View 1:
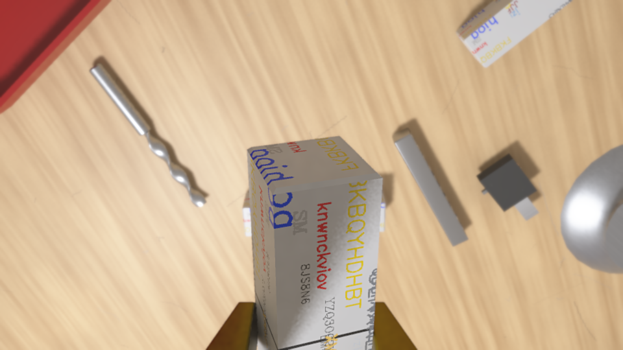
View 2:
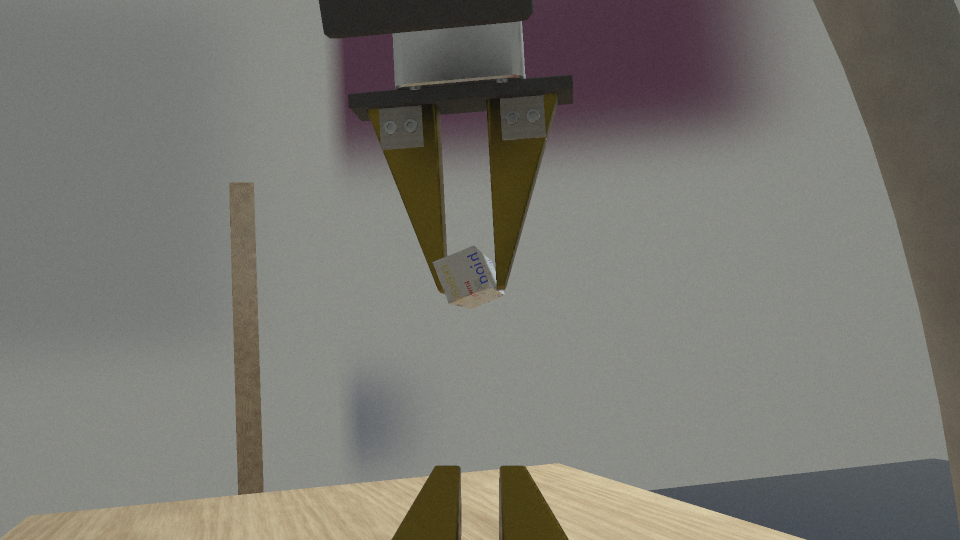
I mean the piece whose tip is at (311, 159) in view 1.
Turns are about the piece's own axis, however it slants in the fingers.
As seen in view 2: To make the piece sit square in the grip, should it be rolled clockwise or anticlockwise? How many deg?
18° clockwise
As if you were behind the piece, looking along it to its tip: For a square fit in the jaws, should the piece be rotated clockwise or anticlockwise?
Anticlockwise
